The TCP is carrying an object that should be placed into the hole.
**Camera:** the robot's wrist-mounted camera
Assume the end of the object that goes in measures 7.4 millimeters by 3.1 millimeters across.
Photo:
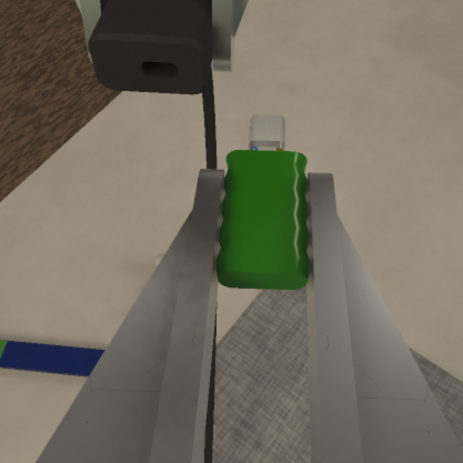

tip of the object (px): (267, 120)
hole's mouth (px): (160, 69)
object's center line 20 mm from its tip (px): (265, 193)
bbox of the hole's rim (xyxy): [141, 61, 178, 77]
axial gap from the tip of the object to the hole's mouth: 7.0 mm
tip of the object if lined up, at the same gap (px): (153, 90)
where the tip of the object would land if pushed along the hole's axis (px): (269, 99)
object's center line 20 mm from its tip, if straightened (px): (263, 189)

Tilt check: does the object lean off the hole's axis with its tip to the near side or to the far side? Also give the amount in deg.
2 deg to the near side

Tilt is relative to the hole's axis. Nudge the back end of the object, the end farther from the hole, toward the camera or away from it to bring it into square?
Toward the camera

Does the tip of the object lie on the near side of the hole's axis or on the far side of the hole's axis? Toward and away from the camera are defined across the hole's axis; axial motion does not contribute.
far side
